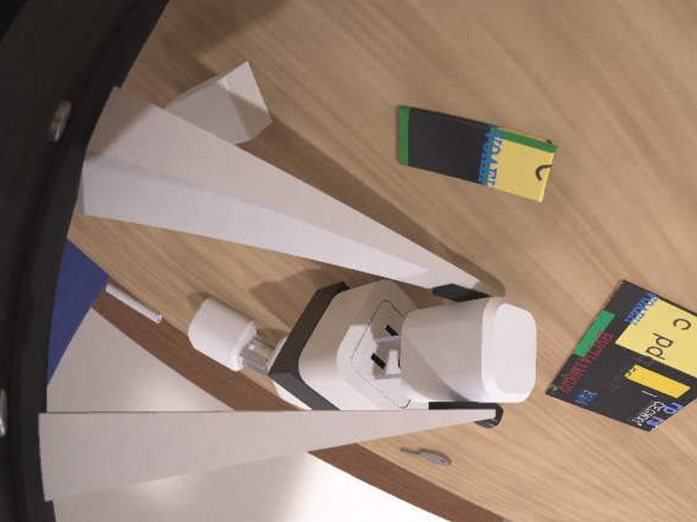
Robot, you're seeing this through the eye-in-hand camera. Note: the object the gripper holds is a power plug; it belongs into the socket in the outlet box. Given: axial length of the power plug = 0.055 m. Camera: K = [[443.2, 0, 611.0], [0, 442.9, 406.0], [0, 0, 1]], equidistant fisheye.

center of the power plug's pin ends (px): (391, 360)
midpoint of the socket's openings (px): (394, 354)
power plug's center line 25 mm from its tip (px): (440, 356)
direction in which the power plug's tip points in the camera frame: [-0.93, 0.00, 0.36]
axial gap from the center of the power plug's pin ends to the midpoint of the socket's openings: 1.4 mm
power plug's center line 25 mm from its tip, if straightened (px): (440, 356)
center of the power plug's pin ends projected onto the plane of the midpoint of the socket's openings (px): (389, 361)
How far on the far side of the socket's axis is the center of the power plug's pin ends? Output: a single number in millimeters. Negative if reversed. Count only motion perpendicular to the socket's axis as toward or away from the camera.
-2.7
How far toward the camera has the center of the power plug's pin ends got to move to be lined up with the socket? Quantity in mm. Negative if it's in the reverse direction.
-2.7
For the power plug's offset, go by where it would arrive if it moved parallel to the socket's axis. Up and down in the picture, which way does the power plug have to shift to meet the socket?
Up
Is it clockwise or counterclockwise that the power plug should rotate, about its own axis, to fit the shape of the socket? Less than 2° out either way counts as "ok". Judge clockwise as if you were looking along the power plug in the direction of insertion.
clockwise
